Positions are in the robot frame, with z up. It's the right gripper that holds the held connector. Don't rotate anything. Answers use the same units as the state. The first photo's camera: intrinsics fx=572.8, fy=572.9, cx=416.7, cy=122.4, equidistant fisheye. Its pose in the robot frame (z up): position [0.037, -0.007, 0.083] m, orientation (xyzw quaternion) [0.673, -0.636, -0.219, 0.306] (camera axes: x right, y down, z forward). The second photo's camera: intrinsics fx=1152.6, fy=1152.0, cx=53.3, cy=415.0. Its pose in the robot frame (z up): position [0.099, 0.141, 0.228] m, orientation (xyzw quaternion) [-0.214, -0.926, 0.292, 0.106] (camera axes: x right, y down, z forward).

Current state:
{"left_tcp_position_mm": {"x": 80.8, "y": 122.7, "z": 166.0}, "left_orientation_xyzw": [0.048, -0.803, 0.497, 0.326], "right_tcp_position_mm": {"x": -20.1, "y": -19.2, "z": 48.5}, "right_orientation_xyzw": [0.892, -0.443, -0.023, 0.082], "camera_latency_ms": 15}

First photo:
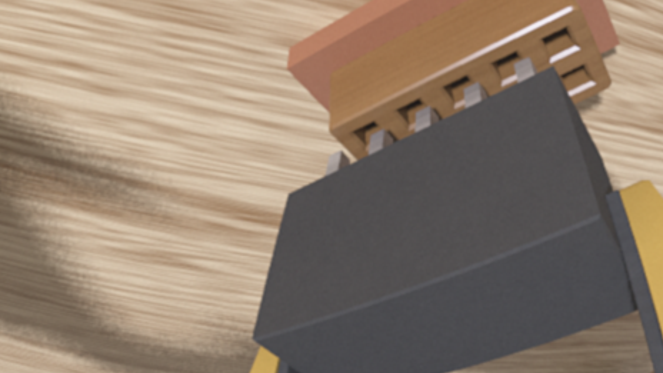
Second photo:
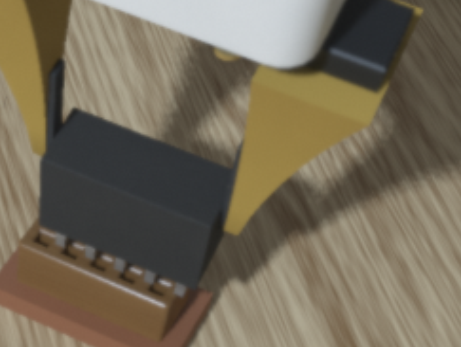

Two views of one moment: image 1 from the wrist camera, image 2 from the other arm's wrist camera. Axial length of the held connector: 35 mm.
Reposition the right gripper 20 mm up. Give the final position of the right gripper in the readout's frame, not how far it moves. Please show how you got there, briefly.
Now at {"x": -20.1, "y": -19.2, "z": 48.5}
Move by {"x": 0.0, "y": 0.0, "z": 20.0}
x: -20.1 + 0.0 = -20.1
y: -19.2 + 0.0 = -19.2
z: 48.5 + 20.0 = 68.5
Final answer: {"x": -20.1, "y": -19.2, "z": 68.5}
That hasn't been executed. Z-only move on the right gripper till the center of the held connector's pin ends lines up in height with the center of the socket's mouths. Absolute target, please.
{"x": -20.1, "y": -19.2, "z": 45.6}
